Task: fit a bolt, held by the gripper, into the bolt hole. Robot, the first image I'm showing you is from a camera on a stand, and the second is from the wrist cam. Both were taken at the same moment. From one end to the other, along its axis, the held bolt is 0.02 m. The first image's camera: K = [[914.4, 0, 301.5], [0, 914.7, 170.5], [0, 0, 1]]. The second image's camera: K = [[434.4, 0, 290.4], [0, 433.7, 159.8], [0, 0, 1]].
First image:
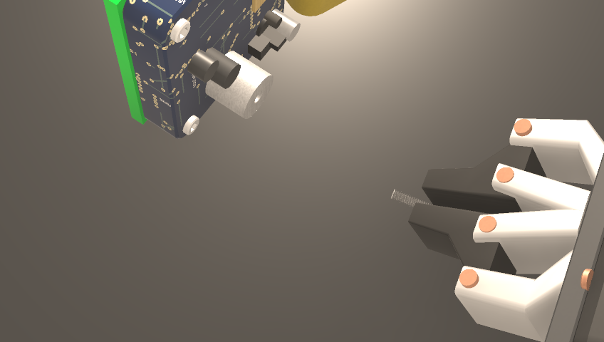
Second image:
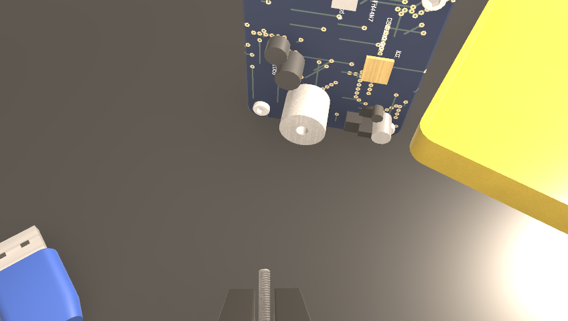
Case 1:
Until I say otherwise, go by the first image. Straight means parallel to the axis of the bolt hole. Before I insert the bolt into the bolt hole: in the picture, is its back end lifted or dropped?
Lifted
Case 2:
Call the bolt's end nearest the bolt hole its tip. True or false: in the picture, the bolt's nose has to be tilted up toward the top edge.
True
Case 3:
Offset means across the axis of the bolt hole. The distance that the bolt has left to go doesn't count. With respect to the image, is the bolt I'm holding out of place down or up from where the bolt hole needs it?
down
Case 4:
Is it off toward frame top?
No
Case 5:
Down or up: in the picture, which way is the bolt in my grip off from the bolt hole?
down
